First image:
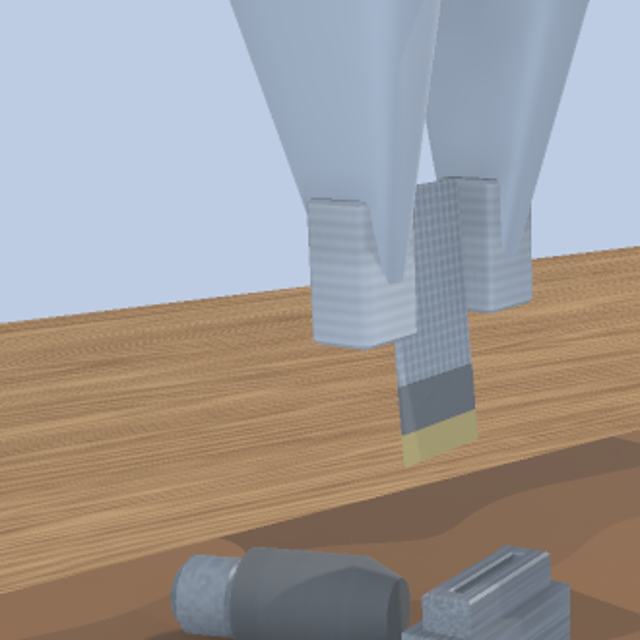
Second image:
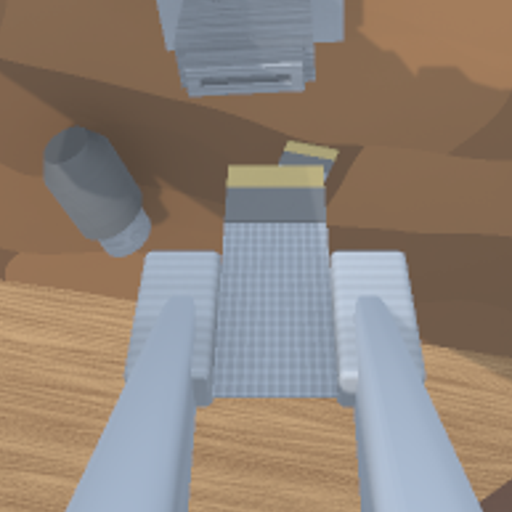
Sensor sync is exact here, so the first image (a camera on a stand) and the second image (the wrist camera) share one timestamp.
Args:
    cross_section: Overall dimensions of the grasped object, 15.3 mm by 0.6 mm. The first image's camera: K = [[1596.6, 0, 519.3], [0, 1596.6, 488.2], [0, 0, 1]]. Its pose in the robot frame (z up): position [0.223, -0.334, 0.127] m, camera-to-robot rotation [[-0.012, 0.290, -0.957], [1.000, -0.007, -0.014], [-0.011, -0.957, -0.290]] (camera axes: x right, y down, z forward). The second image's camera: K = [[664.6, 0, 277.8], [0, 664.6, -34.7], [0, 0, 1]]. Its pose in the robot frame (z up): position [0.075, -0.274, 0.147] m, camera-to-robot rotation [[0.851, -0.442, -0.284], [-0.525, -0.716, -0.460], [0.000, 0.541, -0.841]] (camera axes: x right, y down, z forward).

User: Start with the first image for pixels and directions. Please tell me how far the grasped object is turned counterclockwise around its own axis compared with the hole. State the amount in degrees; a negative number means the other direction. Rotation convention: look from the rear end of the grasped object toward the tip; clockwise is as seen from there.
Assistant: -4

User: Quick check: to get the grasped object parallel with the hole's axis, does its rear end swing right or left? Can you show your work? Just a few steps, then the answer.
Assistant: Tip at (442, 452)
30 mm back along its center line: (422, 212)
If it were straight, that would be at (436, 212)
The difference has a component of 14.1 px left
At about 8.27 px/mm, that's 14.1 / 8.27 = 1.7 mm
Its rear end leans asin(1.7 / 30) = 3° that way, so its tip points right
Answer: Right

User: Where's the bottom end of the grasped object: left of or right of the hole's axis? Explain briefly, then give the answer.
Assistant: Tip at (442, 452), hole at (488, 571)
Gap along the axis ≈ 17.2 mm
Pushed straight in, it lands at (445, 580)
Its miss has a component of 43.0 px left
Scale that way ≈ 7.68 px/mm
Offset = 43.0 / 7.68 = 5.6 mm
Answer: Left

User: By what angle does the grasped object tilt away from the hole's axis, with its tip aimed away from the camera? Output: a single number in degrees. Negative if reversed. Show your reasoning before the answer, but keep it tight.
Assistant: If it were straight, the grasped object would be seen about 75° from end-on
It's seen about 77° from end-on
Its rear end leans 77 - 75 = 2° away from the camera, so its tip points toward the camera
Answer: -2

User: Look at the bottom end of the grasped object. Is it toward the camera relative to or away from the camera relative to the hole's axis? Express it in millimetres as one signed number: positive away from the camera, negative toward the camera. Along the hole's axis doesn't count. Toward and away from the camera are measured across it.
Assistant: -3.0

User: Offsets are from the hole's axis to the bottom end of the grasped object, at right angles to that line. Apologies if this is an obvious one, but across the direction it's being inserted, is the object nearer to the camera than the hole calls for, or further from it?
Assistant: nearer
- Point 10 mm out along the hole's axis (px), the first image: (487, 498)
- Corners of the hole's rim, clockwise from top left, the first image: (451, 590), (512, 552), (523, 554), (462, 592)
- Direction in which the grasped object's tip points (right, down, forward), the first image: [0.07, 0.96, 0.25]
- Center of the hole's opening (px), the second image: (244, 81)
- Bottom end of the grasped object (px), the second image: (275, 167)
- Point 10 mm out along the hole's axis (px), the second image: (242, 121)
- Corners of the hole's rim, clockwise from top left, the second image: (199, 80), (289, 75), (290, 82), (200, 86)
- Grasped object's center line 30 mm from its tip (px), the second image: (275, 367)
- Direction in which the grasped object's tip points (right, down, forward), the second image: [0.00, -0.60, 0.80]
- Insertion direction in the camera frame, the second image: [0.00, -0.54, 0.84]
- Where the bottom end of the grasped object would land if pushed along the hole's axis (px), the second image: (276, 92)
